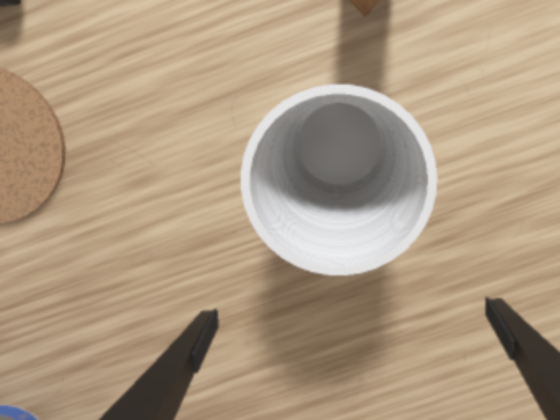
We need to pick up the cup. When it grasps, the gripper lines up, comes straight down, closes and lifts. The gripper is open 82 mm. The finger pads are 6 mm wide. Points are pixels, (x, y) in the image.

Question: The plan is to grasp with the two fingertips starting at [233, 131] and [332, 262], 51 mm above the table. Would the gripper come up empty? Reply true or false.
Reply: true
